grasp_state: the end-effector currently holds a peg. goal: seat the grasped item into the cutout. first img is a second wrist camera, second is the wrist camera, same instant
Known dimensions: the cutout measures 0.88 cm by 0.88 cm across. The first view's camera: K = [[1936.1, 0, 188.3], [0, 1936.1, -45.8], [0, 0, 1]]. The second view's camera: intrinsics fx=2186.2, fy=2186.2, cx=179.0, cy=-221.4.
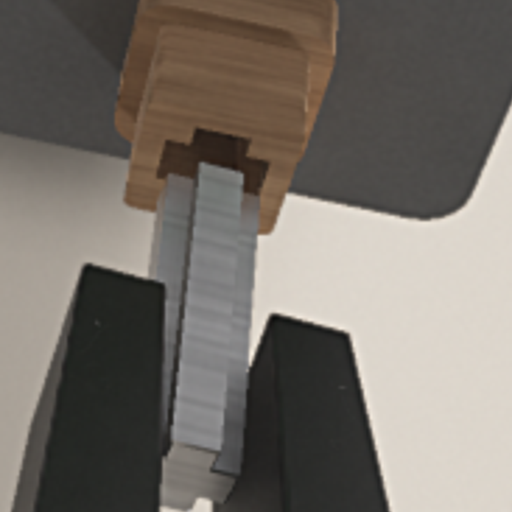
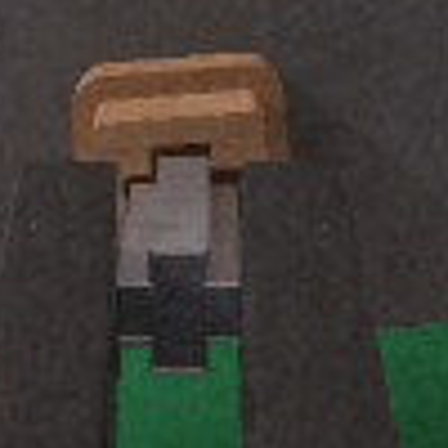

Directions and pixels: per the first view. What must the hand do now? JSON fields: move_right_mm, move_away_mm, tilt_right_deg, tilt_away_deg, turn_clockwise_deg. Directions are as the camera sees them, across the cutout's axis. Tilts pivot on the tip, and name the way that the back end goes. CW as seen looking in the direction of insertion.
{"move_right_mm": 0.0, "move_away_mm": -0.2, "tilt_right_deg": -1, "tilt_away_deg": 0, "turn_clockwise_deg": -5}
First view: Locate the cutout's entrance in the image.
(212, 169)
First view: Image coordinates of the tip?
(208, 197)
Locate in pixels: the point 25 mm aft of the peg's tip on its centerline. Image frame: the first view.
(183, 452)
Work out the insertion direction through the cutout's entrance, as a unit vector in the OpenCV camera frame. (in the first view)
[0.10, -0.63, 0.77]
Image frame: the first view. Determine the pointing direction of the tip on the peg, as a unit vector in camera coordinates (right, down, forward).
[0.08, -0.63, 0.77]
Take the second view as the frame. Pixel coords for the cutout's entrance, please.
(183, 202)
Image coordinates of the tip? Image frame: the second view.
(183, 208)
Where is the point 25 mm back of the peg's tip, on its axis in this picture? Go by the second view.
(178, 301)
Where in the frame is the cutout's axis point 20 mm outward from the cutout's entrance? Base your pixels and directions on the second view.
(184, 268)
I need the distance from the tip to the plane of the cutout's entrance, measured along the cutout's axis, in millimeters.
2.9 mm
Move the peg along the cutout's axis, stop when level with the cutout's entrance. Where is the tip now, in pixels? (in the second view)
(183, 199)
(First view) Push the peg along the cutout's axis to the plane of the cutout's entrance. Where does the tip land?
(211, 171)
